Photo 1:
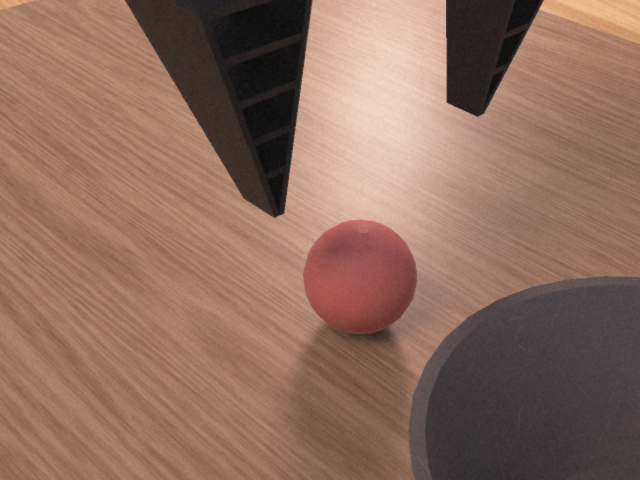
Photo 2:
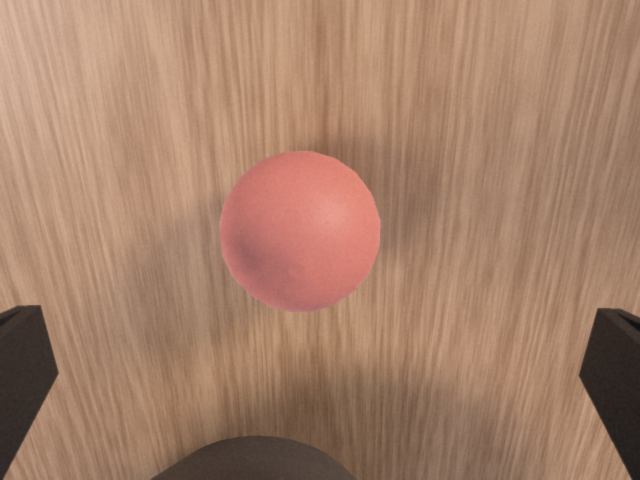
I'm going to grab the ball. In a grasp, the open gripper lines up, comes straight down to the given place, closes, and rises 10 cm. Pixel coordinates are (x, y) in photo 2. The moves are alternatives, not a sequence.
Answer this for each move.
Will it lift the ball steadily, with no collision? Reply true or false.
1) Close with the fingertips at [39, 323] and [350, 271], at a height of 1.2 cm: false
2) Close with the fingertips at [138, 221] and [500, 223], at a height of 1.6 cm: true
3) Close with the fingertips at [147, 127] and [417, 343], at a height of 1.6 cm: true
